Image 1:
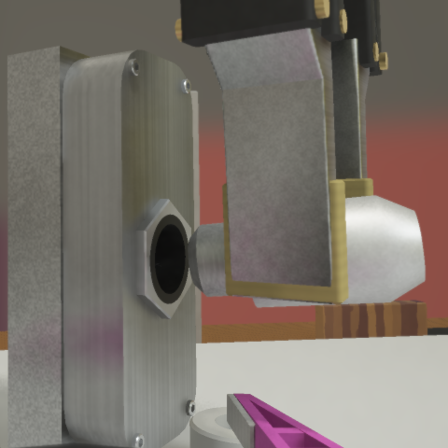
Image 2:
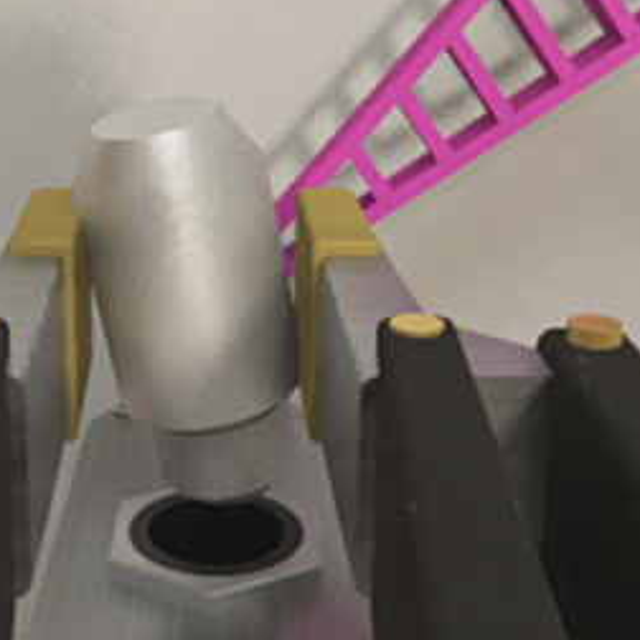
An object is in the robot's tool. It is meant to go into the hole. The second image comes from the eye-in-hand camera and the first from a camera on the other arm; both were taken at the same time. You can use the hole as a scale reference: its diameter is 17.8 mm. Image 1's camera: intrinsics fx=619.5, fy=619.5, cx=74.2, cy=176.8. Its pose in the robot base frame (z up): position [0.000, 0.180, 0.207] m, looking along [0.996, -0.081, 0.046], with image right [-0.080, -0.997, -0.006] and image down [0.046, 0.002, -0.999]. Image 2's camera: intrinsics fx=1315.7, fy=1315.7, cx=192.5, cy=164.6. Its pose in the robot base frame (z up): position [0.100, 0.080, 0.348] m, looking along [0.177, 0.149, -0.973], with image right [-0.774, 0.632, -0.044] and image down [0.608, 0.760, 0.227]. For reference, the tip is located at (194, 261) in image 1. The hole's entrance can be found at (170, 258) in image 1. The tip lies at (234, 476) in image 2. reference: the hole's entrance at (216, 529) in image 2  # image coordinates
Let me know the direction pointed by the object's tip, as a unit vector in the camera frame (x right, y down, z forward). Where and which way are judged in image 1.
[-0.91, 0.12, 0.39]
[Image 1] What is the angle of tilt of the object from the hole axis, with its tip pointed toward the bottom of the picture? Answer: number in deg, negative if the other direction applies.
+6.6
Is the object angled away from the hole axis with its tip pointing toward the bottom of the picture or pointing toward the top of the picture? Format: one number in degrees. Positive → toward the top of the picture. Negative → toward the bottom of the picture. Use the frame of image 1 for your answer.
-6.6
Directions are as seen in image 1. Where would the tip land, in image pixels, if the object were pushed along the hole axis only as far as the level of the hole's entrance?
(166, 259)
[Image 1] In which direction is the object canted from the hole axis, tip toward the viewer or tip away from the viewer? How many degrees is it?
10.8° toward
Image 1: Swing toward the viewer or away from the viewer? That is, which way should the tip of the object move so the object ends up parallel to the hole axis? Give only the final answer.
away
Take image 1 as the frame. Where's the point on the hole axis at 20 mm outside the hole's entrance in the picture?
(247, 262)
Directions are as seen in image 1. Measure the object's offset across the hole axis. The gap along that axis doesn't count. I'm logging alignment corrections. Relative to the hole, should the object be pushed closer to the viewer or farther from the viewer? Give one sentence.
It should be pushed farther from the viewer.
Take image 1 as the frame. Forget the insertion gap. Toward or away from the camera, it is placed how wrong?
Too much toward the camera
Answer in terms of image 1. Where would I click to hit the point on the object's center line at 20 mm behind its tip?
(279, 255)
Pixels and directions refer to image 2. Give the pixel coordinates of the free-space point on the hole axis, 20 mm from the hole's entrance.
(216, 385)
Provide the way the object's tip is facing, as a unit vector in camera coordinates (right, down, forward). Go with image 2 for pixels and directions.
[0.20, 0.93, 0.31]
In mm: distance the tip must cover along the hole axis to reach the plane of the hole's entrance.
7 mm
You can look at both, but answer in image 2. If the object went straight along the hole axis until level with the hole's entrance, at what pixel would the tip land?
(233, 530)
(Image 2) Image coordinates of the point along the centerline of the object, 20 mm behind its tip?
(203, 337)
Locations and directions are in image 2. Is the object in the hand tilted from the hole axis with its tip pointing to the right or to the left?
right
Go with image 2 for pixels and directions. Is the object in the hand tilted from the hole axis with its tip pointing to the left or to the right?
right
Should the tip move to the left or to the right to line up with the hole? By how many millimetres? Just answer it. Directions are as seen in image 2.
2 mm left
